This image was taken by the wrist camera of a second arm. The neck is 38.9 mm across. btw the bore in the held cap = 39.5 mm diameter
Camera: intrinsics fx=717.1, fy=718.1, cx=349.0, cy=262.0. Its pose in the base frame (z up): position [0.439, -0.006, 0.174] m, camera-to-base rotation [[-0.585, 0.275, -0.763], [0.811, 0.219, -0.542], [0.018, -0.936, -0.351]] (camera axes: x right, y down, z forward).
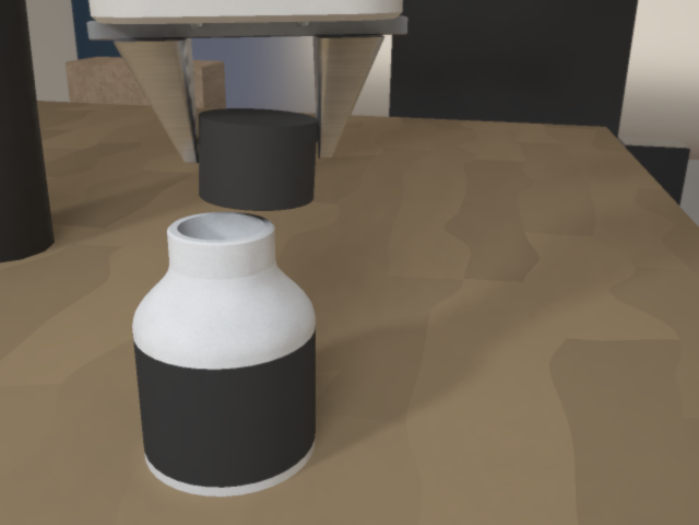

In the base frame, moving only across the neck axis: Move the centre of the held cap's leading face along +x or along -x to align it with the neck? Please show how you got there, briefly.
Move right ≈ -13.6 mm, along [-0.70, 0.71, 0.00]
Move to the far side ≈ -13.5 mm, along [-0.71, -0.70, 0.00]
x: -13.6 × -0.7 + -13.5 × -0.71 = 19.1 mm
Answer: +x

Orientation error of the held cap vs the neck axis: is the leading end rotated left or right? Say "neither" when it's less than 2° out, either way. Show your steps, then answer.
Leading end at (256,195)
30 mm back along its center line: (258,116)
If it were straight, that would be at (254,117)
The difference has a component of 3.9 px right
At about 2.73 px/mm, that's 3.9 / 2.73 = 1.4 mm
Its upper end leans asin(1.4 / 30) = 3° that way, so its leading end points left
Answer: Left

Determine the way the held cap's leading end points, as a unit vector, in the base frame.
[0.04, -0.02, -1.00]

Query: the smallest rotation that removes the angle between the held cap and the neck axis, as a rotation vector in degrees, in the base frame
[1, 3, 0]

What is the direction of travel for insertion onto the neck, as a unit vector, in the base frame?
[0.00, 0.00, -1.00]

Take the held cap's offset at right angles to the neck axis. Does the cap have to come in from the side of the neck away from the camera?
Yes

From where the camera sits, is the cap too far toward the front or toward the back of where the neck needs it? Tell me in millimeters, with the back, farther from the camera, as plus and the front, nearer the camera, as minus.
+13.5 mm

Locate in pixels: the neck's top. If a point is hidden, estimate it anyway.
(221,226)

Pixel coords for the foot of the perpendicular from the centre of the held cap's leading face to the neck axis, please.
(220,206)
